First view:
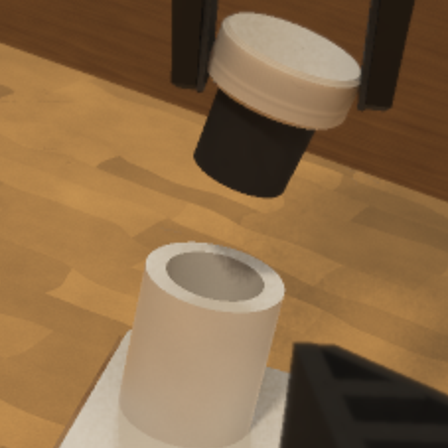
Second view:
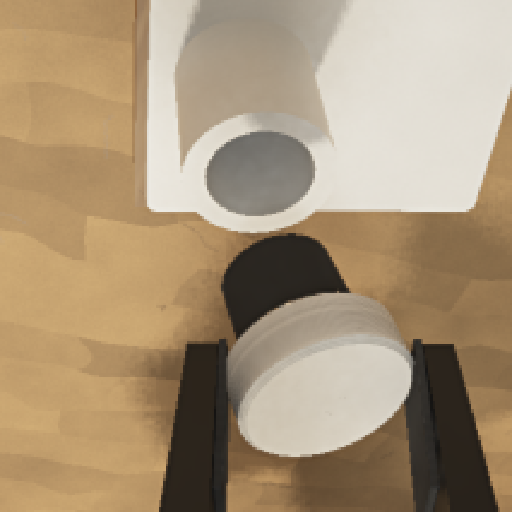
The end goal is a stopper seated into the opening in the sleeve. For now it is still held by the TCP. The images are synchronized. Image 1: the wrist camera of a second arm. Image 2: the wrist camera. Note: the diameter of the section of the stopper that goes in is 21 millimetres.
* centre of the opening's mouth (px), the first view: (215, 275)
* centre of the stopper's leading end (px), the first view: (239, 171)
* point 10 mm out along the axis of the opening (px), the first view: (224, 234)
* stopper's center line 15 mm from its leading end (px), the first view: (267, 107)
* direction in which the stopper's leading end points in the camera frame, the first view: [-0.34, 0.83, 0.45]
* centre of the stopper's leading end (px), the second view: (276, 276)
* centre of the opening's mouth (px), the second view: (260, 175)
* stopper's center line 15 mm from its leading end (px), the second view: (302, 339)
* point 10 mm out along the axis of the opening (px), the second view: (266, 209)
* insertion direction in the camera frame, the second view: [-0.11, -0.78, 0.62]
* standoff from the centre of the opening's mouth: 25 mm
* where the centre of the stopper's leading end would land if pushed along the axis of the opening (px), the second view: (260, 182)
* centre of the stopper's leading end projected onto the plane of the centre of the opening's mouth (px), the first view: (214, 279)
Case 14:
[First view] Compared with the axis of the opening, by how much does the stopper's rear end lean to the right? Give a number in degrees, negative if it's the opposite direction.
10
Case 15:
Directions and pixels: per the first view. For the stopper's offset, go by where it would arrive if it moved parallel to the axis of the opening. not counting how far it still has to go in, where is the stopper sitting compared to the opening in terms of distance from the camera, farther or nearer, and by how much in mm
nearer, 2 mm
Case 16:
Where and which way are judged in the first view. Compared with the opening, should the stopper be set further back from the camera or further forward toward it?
Further back
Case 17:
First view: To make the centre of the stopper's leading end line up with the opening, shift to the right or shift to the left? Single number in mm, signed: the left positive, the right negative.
0
